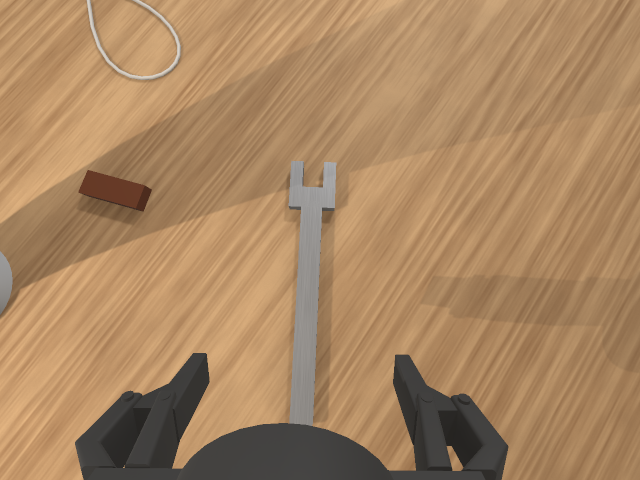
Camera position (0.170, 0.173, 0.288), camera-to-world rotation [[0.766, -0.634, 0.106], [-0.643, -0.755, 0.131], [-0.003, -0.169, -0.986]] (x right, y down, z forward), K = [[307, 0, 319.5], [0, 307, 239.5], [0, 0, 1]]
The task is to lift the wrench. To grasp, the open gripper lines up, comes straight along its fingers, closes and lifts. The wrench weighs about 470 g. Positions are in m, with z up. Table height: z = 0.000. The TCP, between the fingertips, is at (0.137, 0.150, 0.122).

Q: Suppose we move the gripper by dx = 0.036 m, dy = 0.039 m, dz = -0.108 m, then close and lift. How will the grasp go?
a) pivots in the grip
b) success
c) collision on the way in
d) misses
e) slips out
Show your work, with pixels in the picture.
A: Open fingertips: (258, 275) and (365, 276)
Their height above the table: 0.014 m
Way in: clear.
The fingers overlap it by 0.002 m from their tips.
Width at the pads: 0.019 m
Once gripped, the pads press on it head-on.
Weight: about 470 g
Center of mass: (308, 273)
The pads can hold that.
Answer: b

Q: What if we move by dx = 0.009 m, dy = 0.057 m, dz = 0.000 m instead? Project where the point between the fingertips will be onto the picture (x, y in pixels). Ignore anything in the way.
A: (246, 271)

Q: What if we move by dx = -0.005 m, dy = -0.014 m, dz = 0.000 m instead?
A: (310, 397)
